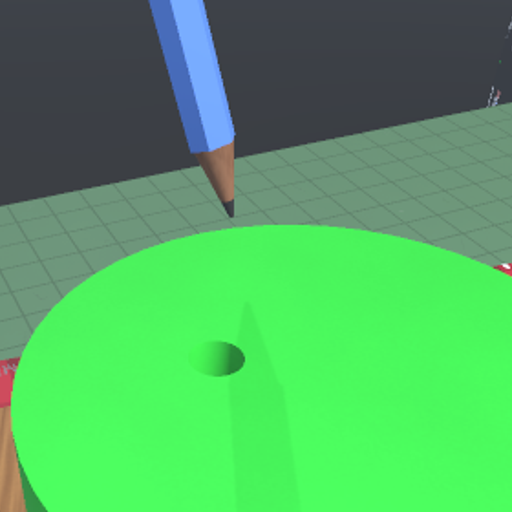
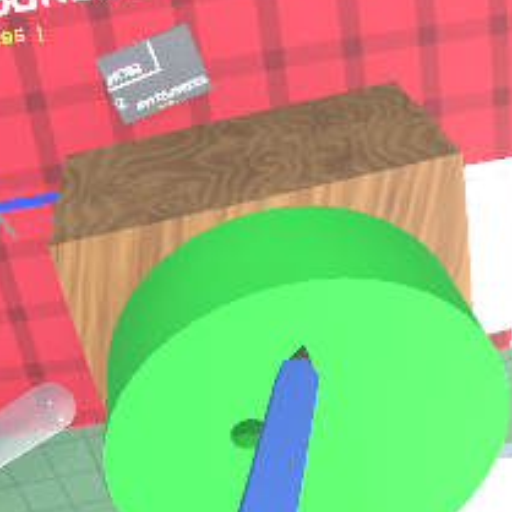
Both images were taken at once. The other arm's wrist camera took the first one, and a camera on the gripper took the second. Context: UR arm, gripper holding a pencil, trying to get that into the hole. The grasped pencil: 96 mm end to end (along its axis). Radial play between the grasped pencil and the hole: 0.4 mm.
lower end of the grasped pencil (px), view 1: (231, 216)
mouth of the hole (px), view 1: (216, 358)
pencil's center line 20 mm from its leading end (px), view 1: (206, 119)
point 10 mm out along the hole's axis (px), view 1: (219, 312)
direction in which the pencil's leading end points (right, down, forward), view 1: [0.30, 0.78, 0.55]
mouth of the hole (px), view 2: (250, 434)
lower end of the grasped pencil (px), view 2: (303, 347)
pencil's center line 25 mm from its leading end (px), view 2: (292, 398)
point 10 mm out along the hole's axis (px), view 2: (254, 460)
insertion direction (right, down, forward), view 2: [-0.04, -0.39, 0.92]
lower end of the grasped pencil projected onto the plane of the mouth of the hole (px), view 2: (296, 324)
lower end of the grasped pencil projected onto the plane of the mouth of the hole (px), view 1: (228, 257)

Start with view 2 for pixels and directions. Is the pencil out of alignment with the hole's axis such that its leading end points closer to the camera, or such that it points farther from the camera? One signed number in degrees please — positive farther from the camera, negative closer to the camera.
14.4

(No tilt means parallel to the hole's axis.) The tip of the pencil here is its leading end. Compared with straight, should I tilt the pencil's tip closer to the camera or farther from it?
Closer to the camera.

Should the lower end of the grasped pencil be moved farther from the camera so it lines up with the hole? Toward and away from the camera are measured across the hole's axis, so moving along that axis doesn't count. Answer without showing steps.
yes

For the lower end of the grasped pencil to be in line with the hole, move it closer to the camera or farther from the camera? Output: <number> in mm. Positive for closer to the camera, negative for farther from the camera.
-30

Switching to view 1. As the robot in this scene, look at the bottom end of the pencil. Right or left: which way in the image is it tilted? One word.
right

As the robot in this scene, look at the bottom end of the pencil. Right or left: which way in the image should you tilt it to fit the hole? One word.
left
